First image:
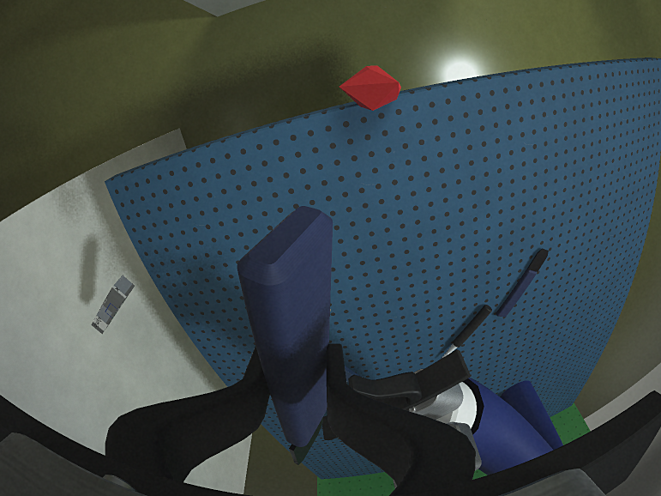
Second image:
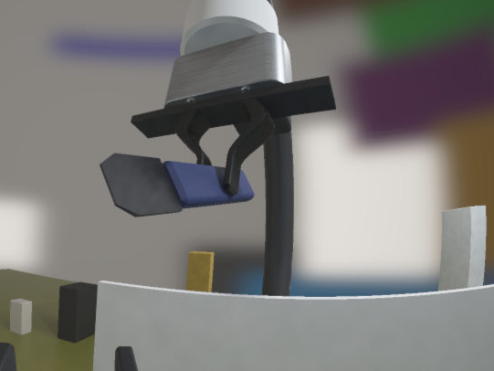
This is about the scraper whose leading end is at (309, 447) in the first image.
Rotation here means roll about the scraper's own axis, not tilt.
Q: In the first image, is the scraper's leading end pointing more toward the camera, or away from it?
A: Away
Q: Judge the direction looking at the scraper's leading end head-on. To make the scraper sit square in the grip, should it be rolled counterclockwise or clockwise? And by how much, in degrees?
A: Clockwise, 25°
